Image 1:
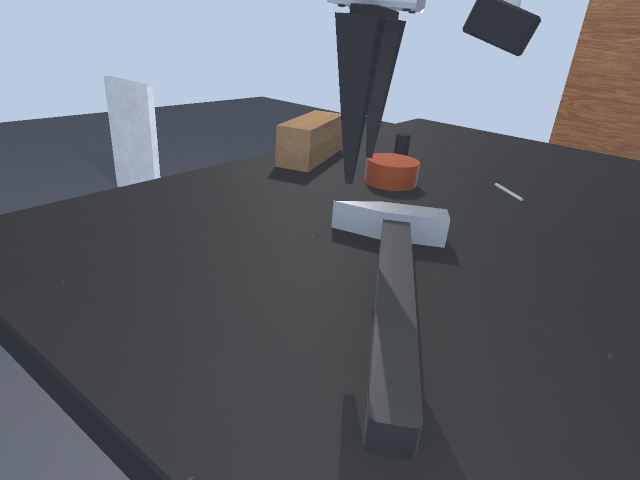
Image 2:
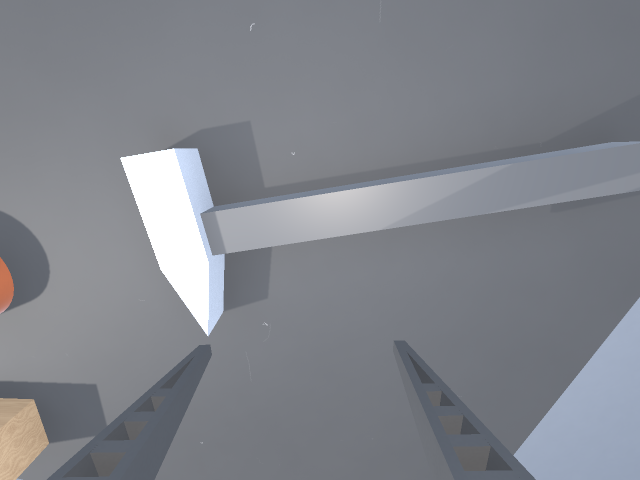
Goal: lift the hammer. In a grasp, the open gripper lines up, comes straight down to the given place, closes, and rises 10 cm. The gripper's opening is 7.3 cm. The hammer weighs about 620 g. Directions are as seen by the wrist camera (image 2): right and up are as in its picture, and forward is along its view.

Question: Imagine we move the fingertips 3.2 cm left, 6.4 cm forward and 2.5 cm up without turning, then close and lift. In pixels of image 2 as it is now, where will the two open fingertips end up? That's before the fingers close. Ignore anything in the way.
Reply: [198, 271] and [314, 268]

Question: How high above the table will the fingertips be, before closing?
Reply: 1.5 cm

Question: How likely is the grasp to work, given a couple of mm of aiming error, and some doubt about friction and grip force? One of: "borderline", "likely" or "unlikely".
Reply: unlikely
